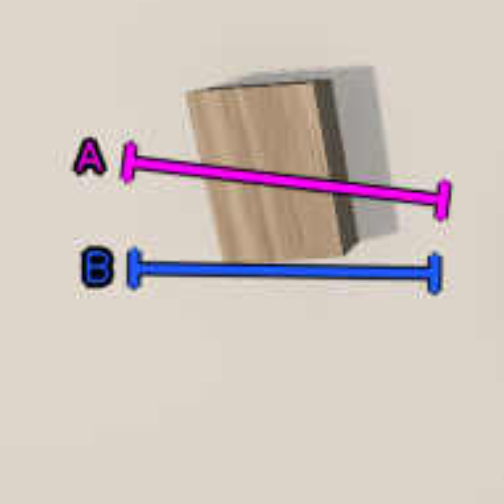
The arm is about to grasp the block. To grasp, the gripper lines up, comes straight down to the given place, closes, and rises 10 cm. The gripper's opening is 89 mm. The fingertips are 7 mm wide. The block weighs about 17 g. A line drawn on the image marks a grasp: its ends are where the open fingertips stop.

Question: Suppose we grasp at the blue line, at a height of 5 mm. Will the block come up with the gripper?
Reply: No
